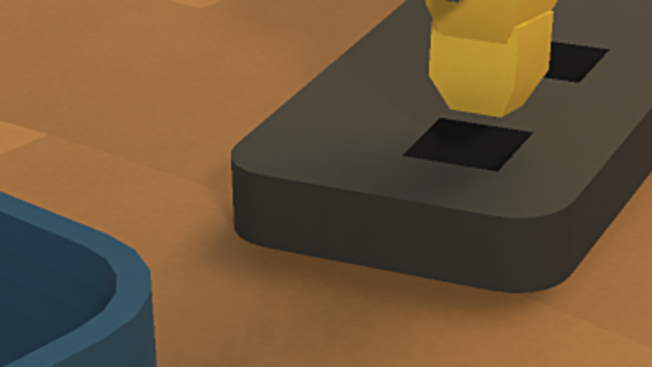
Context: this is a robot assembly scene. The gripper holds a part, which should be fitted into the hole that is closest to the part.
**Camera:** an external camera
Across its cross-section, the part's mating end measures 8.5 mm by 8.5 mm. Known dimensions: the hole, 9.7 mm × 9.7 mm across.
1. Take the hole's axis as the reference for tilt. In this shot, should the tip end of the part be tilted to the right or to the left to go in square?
It should be tilted to the right.

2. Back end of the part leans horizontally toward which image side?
Right

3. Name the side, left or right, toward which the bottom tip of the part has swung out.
left

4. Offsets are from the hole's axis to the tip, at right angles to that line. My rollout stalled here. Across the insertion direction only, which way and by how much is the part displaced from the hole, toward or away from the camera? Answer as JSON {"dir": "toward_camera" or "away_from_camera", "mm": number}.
{"dir": "toward_camera", "mm": 0.7}

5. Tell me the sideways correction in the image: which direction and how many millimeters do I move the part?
Left, 1.6 mm

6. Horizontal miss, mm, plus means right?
1.6 mm

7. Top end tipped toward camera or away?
away

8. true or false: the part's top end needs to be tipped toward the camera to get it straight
true
